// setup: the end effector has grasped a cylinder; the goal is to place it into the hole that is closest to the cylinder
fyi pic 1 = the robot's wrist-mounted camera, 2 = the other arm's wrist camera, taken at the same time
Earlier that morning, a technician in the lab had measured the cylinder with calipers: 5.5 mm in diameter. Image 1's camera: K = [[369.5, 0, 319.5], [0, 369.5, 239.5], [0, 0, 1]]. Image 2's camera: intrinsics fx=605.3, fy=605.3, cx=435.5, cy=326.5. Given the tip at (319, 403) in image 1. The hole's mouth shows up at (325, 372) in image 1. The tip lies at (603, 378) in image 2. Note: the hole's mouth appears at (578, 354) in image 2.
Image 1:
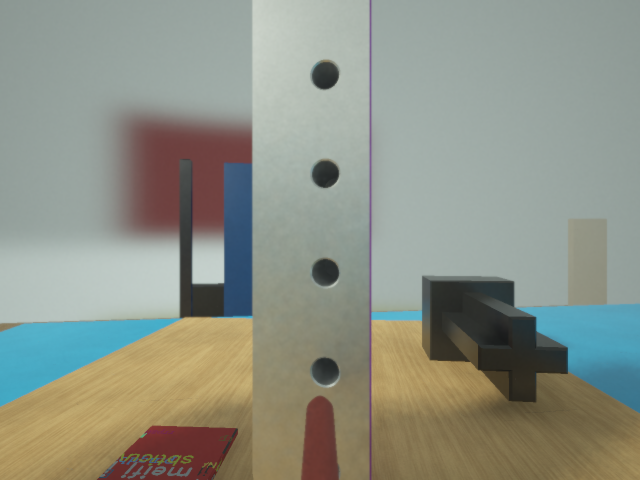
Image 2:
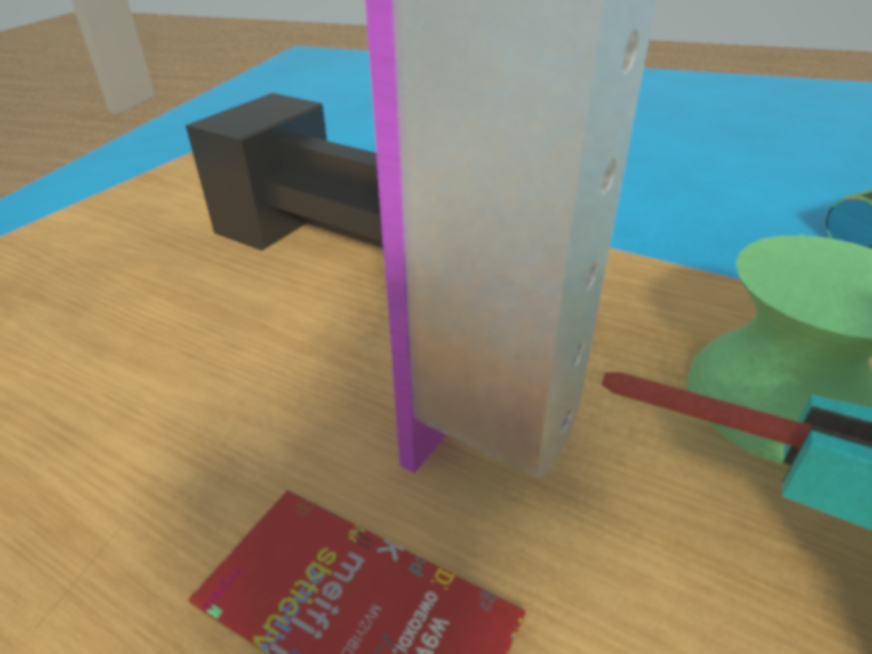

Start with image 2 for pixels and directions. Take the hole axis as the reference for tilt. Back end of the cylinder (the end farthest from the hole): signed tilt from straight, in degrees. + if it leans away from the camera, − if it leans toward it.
5.7°
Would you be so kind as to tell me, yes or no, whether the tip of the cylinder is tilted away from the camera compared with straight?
No
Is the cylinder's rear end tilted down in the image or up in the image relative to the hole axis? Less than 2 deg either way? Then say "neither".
Up
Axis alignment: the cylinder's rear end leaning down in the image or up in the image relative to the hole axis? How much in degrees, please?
Up, 4.9 deg
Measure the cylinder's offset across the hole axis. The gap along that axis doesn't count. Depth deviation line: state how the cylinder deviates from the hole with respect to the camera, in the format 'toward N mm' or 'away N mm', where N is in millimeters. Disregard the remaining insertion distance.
away 2.5 mm
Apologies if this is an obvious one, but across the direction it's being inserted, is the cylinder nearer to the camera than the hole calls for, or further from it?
further
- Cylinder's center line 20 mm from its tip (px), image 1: (319, 459)
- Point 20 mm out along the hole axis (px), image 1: (311, 412)
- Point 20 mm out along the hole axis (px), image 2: (660, 385)
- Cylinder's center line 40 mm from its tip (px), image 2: (787, 431)
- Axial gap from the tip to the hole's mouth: 7.1 mm
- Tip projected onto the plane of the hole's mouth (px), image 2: (575, 368)
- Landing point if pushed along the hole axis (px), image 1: (324, 389)
